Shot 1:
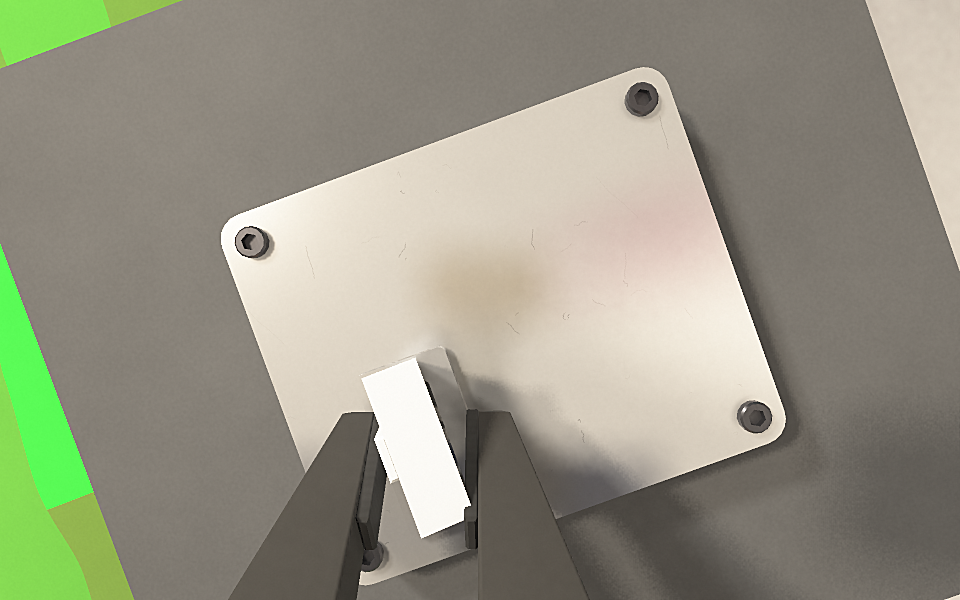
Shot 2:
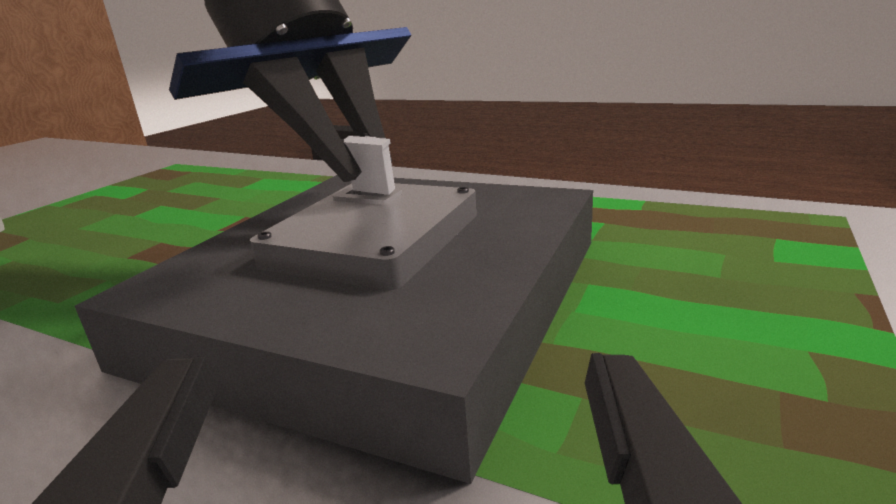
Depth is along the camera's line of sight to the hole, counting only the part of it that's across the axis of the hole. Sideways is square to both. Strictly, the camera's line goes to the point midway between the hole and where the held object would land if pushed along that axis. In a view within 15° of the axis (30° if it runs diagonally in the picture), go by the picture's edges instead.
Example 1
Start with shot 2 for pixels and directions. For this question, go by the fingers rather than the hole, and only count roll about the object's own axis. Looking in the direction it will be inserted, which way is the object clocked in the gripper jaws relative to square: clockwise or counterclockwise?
Counterclockwise
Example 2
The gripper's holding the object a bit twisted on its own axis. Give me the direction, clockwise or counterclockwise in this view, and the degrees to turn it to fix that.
Clockwise, 20°
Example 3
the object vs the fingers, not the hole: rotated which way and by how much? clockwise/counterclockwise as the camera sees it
counterclockwise, 20°
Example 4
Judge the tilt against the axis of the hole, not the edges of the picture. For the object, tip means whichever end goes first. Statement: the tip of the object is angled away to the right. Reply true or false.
true
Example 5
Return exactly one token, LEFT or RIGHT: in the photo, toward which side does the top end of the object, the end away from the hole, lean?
LEFT
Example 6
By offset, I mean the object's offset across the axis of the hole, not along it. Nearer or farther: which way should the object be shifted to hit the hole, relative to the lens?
Farther
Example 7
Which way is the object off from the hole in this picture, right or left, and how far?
Right, 3.6 mm
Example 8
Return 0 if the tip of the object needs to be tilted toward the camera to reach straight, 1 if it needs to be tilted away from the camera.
0
